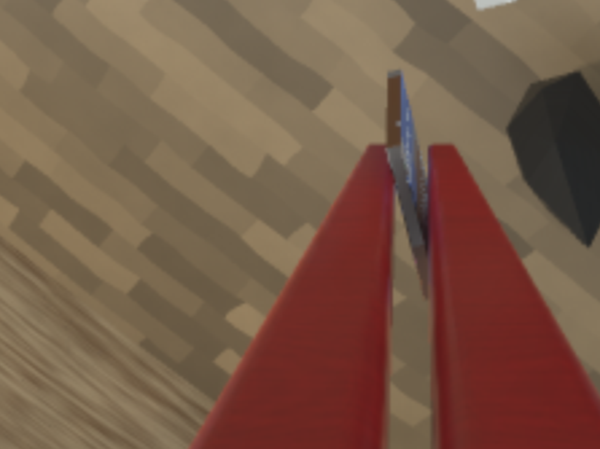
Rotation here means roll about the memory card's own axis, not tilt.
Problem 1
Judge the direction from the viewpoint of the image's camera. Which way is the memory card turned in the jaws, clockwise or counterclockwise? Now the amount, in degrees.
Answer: 13° counterclockwise

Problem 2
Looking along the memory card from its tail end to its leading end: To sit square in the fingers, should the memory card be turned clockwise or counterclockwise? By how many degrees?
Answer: 13° clockwise

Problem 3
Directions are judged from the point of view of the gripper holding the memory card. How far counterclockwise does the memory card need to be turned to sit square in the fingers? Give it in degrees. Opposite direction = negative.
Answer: -13

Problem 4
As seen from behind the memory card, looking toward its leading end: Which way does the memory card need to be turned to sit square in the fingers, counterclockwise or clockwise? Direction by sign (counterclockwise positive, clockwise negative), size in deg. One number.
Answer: -13
